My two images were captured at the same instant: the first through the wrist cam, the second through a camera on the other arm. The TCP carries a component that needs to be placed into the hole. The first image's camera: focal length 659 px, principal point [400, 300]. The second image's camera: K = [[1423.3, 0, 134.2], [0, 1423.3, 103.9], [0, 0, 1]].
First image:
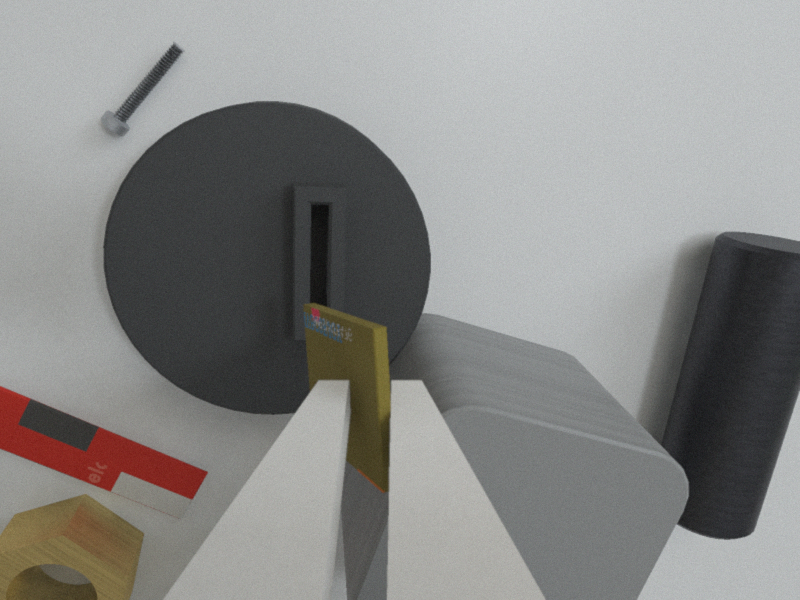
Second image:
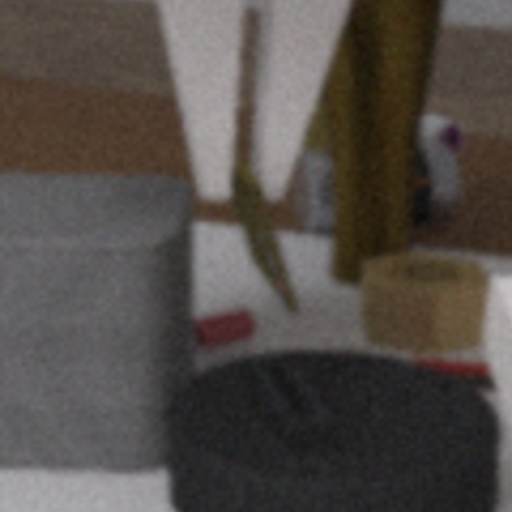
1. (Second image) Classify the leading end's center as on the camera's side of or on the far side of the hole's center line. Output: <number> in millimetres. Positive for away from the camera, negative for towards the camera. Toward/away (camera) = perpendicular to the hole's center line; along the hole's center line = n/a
14.4
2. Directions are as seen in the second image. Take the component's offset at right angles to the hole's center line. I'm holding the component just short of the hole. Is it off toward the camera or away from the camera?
It's off away from the camera.
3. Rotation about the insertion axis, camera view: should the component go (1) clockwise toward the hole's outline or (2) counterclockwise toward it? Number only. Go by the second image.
1
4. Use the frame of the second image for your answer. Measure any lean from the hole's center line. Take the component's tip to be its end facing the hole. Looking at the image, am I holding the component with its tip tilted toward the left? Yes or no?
No
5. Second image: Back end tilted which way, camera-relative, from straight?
Toward the camera.
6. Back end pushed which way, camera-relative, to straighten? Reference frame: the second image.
Away from the camera.
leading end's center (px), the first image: [313, 367]
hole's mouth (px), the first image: [319, 267]
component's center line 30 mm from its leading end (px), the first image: [379, 407]
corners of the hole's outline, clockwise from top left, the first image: [311, 204], [329, 205], [326, 326], [309, 326]
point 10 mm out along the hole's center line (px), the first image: [319, 281]
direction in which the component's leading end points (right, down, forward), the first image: [-0.44, -0.10, 0.89]
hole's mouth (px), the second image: [289, 387]
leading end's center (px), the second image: [275, 285]
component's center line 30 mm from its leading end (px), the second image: [238, 166]
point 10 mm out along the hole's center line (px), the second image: [289, 341]
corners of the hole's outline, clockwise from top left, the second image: [265, 365], [281, 363], [316, 412], [298, 413]
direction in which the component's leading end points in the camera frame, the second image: [0.29, 0.86, 0.43]
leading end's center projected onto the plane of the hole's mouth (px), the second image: [275, 360]
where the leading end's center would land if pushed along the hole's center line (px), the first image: [313, 335]
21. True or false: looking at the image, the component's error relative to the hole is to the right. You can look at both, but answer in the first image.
False
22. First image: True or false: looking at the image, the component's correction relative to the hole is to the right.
True
